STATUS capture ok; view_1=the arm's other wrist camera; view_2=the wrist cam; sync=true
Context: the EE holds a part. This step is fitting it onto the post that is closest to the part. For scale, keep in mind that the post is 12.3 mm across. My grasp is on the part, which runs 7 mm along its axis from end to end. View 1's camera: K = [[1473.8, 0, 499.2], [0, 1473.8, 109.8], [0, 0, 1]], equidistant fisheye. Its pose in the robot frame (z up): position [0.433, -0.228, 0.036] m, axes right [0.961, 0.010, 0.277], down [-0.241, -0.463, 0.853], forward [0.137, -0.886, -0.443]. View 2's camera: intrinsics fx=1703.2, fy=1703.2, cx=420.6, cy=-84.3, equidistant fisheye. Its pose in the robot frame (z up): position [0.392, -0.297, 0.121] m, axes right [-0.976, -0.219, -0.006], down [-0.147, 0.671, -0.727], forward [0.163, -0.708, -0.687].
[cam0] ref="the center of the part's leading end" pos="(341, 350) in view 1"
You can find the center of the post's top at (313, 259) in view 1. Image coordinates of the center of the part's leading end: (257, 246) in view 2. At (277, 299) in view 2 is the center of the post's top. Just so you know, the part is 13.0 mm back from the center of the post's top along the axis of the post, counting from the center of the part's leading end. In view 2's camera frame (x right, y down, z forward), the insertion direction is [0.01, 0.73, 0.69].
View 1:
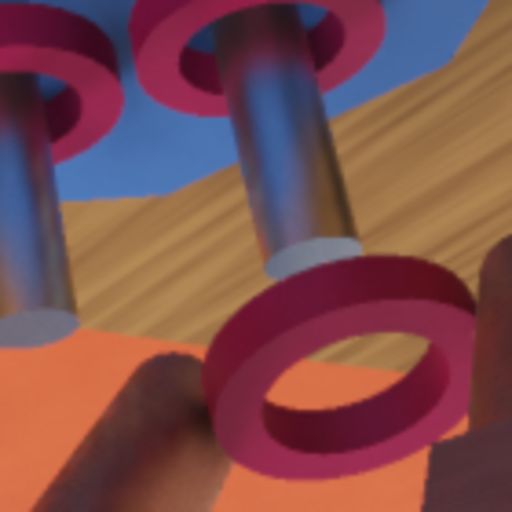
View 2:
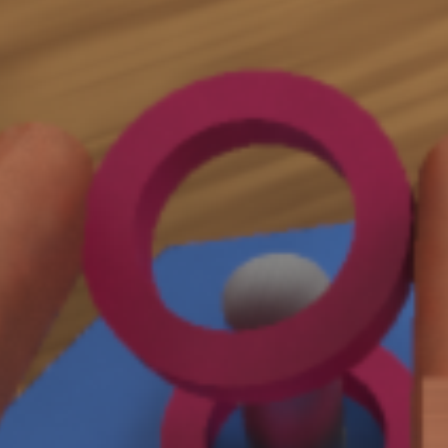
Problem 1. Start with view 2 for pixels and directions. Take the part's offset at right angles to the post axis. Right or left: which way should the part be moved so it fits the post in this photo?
right

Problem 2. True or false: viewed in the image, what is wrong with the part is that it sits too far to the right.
False

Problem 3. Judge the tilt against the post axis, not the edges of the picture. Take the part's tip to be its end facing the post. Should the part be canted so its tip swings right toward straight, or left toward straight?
Left

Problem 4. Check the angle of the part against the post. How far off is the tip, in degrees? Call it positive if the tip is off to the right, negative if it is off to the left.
+10°

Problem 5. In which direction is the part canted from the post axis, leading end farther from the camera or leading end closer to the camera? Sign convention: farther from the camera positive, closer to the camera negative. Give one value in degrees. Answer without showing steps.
+14

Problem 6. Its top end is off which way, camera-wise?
Toward the camera.

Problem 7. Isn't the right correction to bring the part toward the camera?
No
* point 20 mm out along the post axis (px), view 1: (353, 413)
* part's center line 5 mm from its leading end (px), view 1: (352, 384)
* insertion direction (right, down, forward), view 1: [-0.28, -0.85, 0.44]
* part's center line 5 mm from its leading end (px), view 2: (246, 229)
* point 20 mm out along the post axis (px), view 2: (263, 187)
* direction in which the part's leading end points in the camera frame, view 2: [0.14, 0.51, 0.85]
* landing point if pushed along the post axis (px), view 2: (267, 315)
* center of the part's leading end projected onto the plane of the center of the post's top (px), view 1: (315, 251)
